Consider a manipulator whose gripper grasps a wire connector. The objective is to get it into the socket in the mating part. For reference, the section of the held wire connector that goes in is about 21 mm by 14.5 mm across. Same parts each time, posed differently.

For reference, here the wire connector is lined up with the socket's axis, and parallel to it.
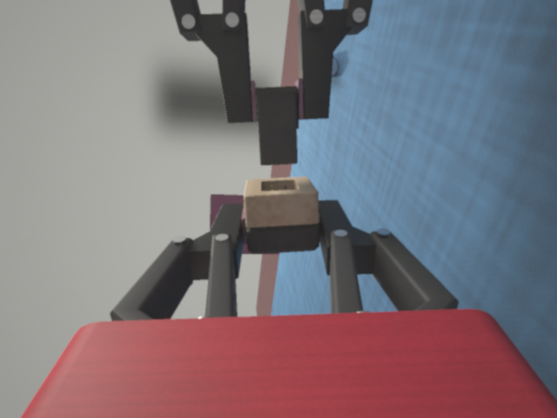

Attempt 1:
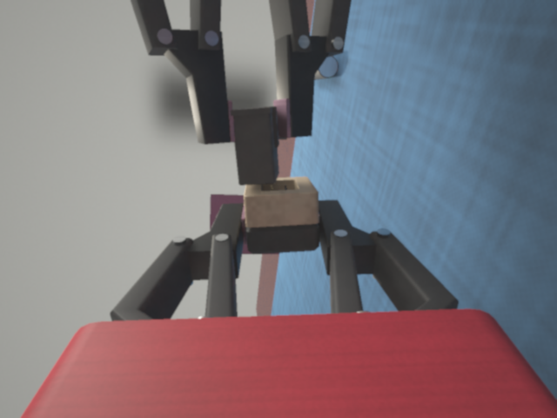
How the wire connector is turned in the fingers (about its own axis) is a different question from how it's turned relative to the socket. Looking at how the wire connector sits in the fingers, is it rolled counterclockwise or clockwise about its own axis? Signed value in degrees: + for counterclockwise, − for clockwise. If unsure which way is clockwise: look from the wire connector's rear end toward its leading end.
-29

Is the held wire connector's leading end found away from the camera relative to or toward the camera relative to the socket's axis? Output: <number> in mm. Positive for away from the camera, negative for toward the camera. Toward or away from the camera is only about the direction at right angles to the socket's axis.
-0.5

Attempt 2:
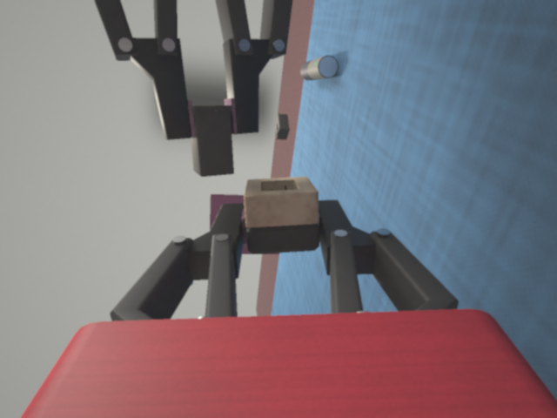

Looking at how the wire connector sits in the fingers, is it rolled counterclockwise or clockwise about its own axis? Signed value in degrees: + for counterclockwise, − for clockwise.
0

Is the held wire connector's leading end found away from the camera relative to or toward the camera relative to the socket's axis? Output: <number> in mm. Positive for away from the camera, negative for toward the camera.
14.8
